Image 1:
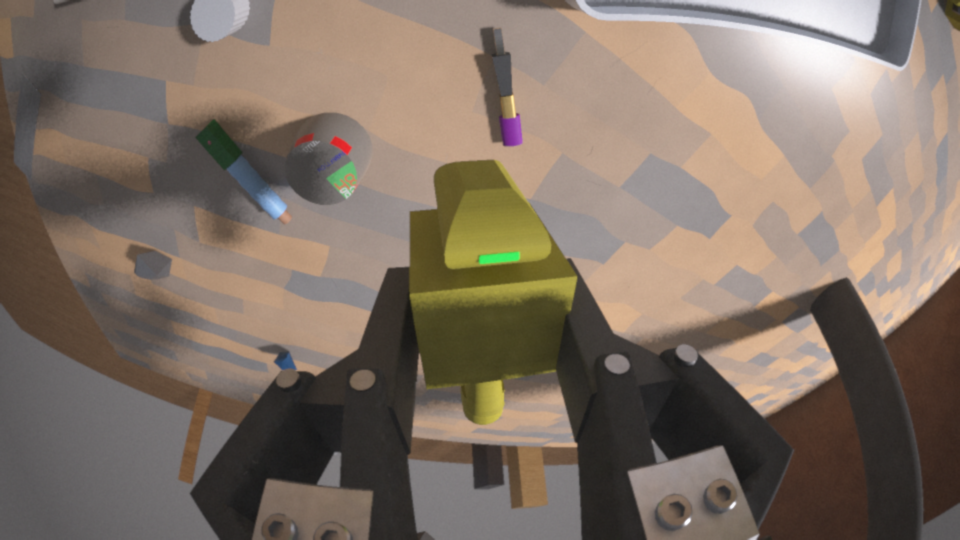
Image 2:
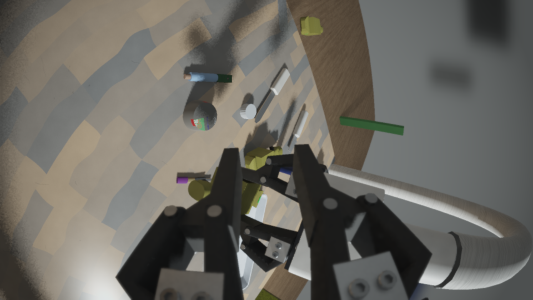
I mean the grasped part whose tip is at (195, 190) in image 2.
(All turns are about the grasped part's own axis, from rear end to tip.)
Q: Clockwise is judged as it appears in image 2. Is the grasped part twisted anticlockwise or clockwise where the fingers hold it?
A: Clockwise
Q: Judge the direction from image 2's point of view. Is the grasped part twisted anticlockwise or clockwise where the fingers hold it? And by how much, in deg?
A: 6.3° clockwise
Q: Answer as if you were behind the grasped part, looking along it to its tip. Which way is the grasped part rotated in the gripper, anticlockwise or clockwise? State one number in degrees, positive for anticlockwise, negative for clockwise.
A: 6.3
